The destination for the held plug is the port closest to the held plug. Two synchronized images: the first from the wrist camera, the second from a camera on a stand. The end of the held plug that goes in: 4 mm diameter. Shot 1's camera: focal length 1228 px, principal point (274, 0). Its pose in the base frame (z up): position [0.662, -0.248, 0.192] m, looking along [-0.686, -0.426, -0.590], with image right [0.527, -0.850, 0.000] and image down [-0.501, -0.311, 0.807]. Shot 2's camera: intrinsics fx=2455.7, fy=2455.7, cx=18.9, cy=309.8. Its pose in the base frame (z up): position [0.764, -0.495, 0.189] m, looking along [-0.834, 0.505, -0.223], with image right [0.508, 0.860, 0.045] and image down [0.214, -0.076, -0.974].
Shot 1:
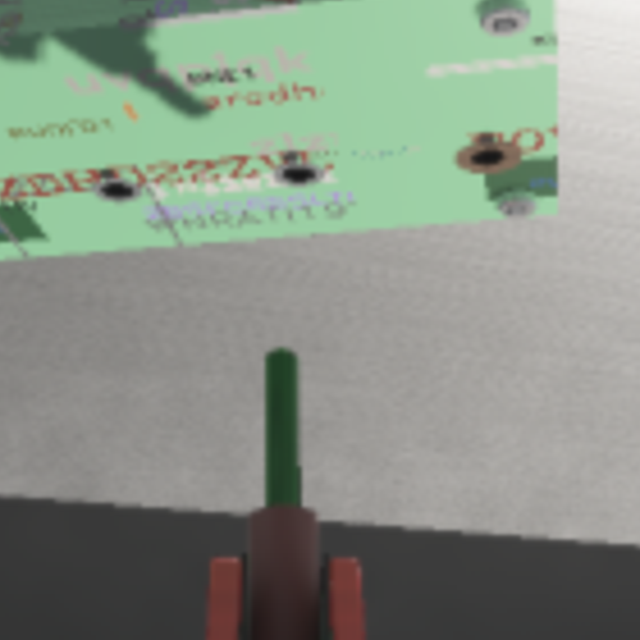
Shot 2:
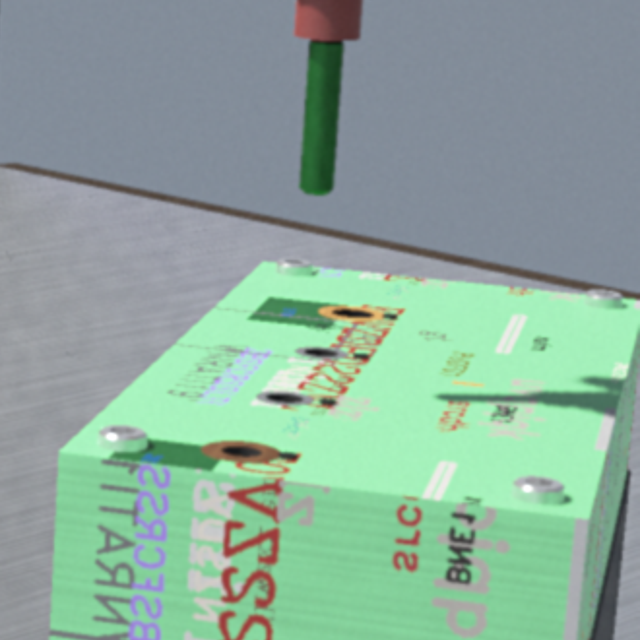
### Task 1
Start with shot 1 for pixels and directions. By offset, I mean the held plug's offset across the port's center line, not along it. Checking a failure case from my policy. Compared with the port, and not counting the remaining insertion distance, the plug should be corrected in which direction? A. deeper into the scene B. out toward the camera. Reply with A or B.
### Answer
A

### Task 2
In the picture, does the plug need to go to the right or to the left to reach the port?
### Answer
It needs to go to the right.

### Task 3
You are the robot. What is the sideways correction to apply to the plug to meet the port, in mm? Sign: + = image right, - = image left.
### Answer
+2.3 mm

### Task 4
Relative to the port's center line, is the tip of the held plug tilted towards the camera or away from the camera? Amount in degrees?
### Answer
0°
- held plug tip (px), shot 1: (281, 352)
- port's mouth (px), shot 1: (298, 174)
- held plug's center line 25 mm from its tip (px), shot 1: (283, 584)
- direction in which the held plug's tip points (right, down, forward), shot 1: [-0.01, -0.81, 0.59]
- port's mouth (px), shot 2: (284, 398)
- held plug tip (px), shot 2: (315, 193)
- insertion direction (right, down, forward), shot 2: [-0.04, 0.97, 0.22]
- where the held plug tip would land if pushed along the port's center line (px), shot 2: (301, 395)
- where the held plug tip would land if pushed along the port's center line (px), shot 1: (280, 170)

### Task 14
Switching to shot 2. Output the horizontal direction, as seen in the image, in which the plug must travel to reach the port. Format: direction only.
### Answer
left
